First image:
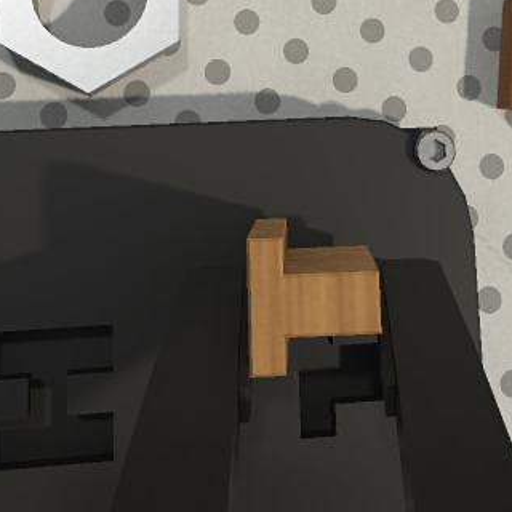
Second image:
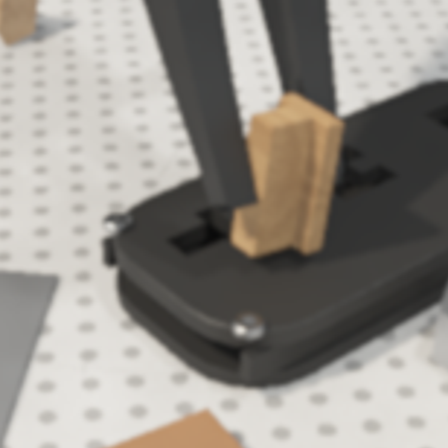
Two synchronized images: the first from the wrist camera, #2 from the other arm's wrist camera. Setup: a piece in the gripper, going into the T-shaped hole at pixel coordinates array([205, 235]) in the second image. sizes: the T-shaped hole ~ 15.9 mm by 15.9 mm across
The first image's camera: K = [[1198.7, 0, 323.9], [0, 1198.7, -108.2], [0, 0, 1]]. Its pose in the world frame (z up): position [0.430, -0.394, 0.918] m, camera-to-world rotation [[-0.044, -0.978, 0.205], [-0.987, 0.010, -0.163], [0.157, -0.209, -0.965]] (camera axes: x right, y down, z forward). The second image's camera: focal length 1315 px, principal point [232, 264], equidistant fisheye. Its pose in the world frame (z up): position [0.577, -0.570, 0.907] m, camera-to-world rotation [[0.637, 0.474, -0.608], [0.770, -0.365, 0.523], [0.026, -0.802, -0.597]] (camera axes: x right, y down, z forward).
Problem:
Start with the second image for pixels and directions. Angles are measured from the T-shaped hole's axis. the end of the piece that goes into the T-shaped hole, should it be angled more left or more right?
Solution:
right
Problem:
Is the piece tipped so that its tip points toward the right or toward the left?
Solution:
Its tip points toward the left.
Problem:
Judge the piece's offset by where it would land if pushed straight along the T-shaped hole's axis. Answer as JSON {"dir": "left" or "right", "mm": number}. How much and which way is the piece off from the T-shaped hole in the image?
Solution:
{"dir": "right", "mm": 14}
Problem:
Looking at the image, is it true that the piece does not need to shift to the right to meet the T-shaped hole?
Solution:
Yes
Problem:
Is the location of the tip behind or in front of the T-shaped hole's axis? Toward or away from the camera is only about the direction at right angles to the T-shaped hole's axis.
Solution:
in front
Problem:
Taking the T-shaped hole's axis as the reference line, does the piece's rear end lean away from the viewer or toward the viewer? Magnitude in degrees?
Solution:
away, 6 deg
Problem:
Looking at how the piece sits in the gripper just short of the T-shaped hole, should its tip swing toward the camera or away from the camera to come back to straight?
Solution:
Its tip should swing 6° away from the camera.
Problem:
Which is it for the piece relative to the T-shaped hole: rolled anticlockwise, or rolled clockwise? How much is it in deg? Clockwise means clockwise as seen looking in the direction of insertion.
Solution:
0 deg
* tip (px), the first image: [313, 273]
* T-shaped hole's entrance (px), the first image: [355, 373]
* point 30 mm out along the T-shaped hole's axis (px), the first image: [402, 419]
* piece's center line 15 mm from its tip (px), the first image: [313, 287]
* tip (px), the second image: [269, 241]
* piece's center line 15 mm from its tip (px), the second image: [279, 178]
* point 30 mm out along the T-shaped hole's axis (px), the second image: [207, 114]
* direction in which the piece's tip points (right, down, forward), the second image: [-0.13, 0.85, 0.51]
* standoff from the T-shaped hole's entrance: 4 mm
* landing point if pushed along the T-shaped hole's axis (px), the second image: [268, 256]
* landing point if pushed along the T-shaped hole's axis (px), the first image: [309, 270]
